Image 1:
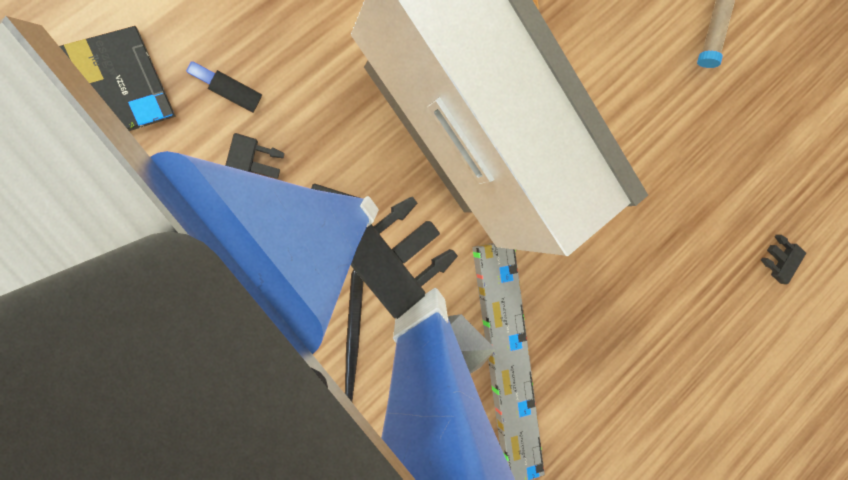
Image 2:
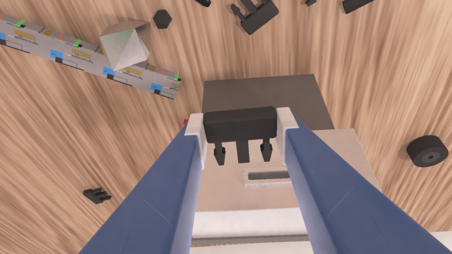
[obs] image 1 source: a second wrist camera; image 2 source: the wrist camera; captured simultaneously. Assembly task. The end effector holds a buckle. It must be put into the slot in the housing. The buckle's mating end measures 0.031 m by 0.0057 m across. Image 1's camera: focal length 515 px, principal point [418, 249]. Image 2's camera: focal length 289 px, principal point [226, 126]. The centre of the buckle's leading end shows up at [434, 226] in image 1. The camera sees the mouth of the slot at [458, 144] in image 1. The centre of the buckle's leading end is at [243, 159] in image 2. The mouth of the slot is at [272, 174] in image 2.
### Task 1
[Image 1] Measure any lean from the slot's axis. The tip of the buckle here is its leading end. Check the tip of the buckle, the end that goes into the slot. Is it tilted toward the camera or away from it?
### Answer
Toward the camera
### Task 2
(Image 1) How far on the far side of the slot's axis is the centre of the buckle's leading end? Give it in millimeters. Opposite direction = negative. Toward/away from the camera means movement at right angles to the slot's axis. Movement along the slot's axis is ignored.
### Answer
-7.9
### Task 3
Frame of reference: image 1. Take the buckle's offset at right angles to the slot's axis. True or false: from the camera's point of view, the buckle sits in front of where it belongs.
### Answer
True
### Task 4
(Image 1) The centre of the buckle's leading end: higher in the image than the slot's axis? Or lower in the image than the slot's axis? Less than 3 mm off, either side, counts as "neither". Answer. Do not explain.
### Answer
Lower
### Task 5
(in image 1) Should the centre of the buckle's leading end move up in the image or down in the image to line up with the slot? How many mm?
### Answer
Up, 19.2 mm
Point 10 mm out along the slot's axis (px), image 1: [438, 158]
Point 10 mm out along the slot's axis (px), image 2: [273, 165]
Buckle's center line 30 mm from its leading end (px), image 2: [239, 117]
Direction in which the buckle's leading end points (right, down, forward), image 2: [0.11, 0.74, 0.66]
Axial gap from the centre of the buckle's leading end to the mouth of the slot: 29.8 mm
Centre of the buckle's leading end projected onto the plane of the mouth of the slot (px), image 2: [245, 190]
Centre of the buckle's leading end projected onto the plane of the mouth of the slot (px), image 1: [494, 179]
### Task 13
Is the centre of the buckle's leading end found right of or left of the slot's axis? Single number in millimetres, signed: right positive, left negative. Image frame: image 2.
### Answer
-16.9
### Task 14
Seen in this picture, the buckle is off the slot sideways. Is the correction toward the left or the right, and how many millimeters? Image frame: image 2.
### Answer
Toward the right, 16.9 mm
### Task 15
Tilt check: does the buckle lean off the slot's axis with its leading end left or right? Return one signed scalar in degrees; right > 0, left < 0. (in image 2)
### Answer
+2
